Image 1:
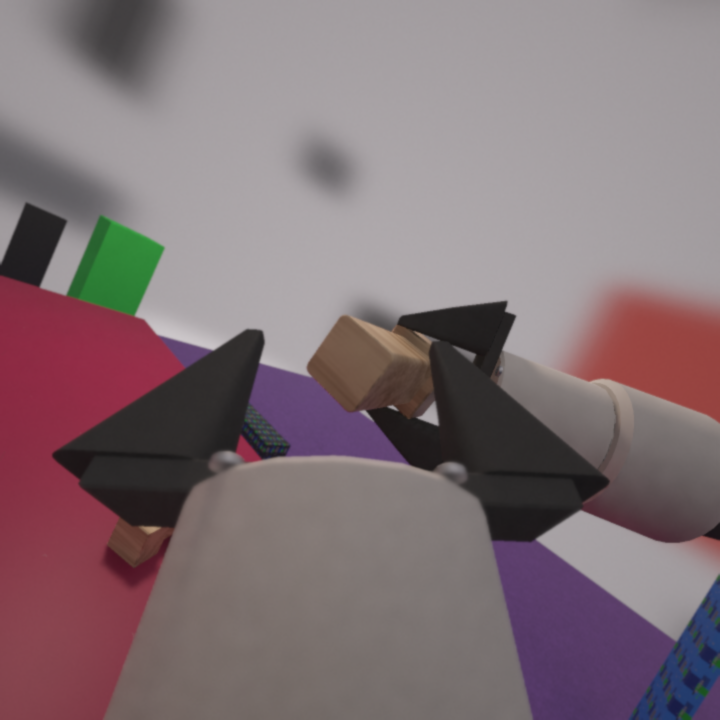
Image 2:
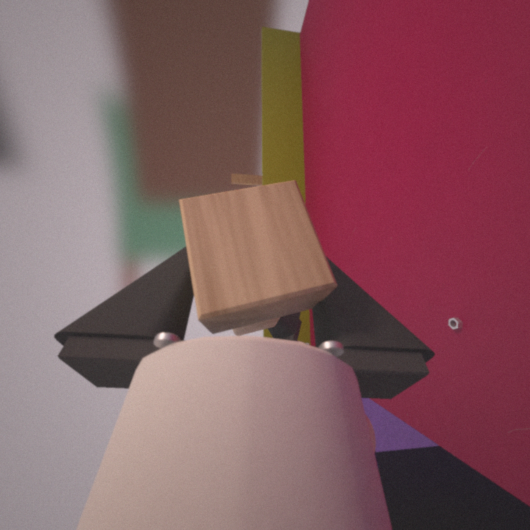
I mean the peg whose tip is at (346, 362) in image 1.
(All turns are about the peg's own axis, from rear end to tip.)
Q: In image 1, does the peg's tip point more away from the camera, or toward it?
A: toward

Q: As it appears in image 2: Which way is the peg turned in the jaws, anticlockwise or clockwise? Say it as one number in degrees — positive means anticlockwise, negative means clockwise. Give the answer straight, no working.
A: 17

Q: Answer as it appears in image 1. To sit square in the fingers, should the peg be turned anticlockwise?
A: yes

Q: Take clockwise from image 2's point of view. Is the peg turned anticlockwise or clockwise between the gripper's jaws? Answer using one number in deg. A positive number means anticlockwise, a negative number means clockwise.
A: 17
